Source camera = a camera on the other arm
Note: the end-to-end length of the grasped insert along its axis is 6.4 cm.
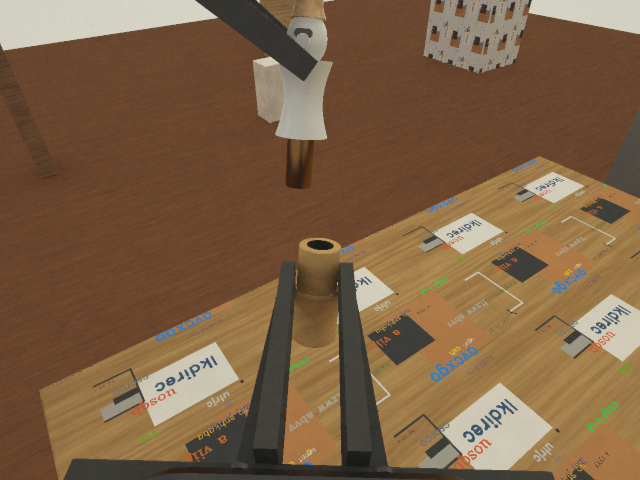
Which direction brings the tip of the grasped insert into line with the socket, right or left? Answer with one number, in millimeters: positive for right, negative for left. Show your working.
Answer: Tip at [298, 185], socket at [320, 244]
Gap along the axis ≈ 25.1 mm
Pushed straight in, it lands at [294, 249]
Its miss has a component of 25.2 px left
Scale that way ≈ 2.56 px/mm
Offset = 25.2 / 2.56 = 9.8 mm
Final answer: 9.8

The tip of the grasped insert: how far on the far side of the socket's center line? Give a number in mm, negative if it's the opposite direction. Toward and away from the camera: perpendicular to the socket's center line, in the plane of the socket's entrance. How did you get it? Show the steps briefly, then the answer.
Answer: Tip at [298, 185], socket at [320, 244]
Gap along the axis ≈ 25.1 mm
Pushed straight in, it lands at [294, 249]
Its miss has a component of 6.6 px to the near side
Scale that way ≈ 0.96 px/mm
Offset = 6.6 / 0.96 = 6.9 mm
Final answer: -6.9

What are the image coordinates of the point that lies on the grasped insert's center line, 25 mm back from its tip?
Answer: [302, 113]

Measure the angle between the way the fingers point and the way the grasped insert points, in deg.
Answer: 57°

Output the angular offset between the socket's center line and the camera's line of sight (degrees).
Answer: 68°

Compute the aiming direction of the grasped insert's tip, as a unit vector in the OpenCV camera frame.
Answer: [-0.07, 0.93, 0.37]

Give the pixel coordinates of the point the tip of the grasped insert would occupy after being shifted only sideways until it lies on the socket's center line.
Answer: [325, 183]
